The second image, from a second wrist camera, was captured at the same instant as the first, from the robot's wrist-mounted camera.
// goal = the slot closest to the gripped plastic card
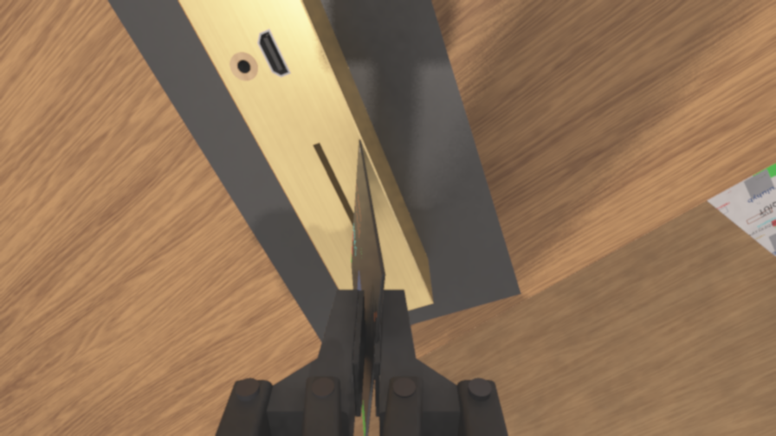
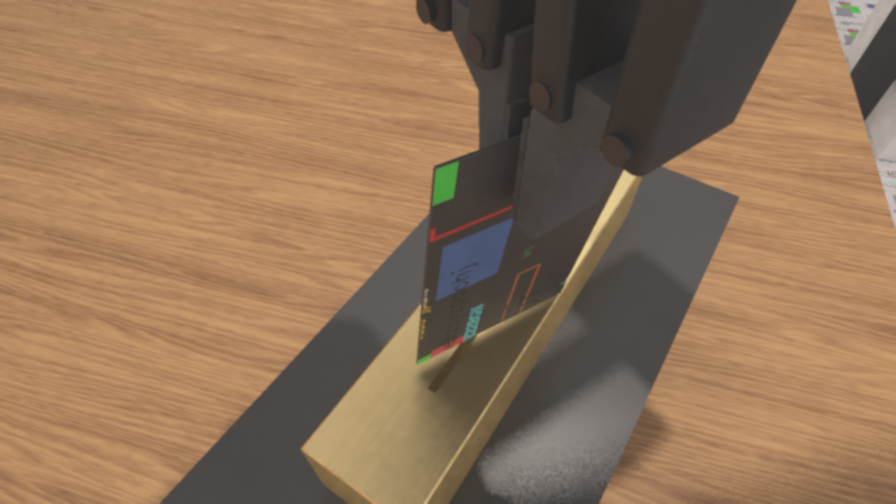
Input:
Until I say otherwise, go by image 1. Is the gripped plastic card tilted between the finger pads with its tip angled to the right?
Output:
no
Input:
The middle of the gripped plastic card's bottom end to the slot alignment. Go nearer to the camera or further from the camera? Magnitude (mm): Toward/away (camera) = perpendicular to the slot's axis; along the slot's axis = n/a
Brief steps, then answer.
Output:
Image 1: tip at (355, 204), slot at (346, 204)
Image 2: tip at (491, 326), slot at (480, 322)
Let g be the gap along the axis, d the offset away from image 1's camera, and s the offset to the right in image 1
s ≈ 3.7 mm
In image 1 it looks -0.8 mm out along the axis: 0.49 g + 0.87 d - 0.02 s = -0.8
In image 2 it looks -0.8 mm out along the axis: 0.52 g - 0.45 d - 0.73 s = -0.8
Solving: g = 2.0 mm, d = -1.9 mm
Answer: further, 1.9 mm
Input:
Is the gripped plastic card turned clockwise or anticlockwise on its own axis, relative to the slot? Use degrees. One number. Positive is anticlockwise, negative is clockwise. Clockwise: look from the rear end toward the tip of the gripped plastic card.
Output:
-26
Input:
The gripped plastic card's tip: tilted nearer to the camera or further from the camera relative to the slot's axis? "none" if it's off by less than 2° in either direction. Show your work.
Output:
Tip at (355, 204)
50 mm back along its center line: (363, 278)
If it were straight, that would be at (345, 283)
The difference has a component of 6.2 px nearer to the camera
At about 2.6 px/mm, that's 6.2 / 2.6 = 2.4 mm
Its rear end leans asin(2.4 / 50) = 3° that way, so its tip points further from the camera
Answer: further
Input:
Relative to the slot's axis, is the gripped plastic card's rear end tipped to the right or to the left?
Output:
right
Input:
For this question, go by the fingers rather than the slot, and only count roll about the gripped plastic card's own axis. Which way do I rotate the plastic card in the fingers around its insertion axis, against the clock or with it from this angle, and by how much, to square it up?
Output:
Against the clock, 5°
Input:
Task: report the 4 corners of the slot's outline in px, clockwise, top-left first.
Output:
(312, 144), (319, 142), (375, 257), (368, 259)
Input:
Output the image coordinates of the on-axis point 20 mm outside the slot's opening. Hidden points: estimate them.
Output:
(341, 231)
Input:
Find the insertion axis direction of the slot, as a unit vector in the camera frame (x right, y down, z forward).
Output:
[0.00, -0.51, 0.86]
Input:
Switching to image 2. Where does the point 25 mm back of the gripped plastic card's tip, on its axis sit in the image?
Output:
(505, 286)
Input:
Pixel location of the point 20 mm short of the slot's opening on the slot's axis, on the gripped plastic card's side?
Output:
(483, 287)
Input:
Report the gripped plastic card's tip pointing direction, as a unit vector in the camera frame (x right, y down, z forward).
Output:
[-0.09, 0.56, 0.83]
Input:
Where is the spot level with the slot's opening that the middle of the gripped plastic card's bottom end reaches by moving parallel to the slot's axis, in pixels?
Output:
(491, 329)
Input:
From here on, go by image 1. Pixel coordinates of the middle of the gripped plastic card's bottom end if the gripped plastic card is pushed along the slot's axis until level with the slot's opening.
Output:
(355, 202)
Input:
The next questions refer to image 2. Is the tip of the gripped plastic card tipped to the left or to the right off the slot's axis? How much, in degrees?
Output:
left, 6°
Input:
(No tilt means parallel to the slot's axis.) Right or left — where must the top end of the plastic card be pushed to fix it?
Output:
It must be pushed to the left.
